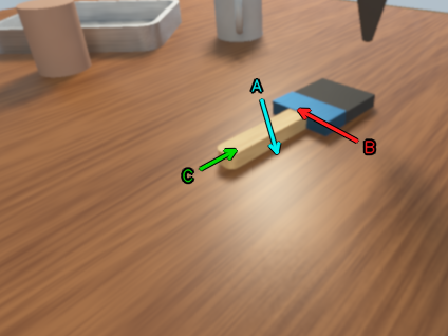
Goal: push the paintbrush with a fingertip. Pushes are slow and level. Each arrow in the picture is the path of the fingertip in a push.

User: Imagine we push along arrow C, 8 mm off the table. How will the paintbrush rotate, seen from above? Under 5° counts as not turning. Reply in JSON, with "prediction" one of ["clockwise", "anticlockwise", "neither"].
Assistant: {"prediction": "neither"}
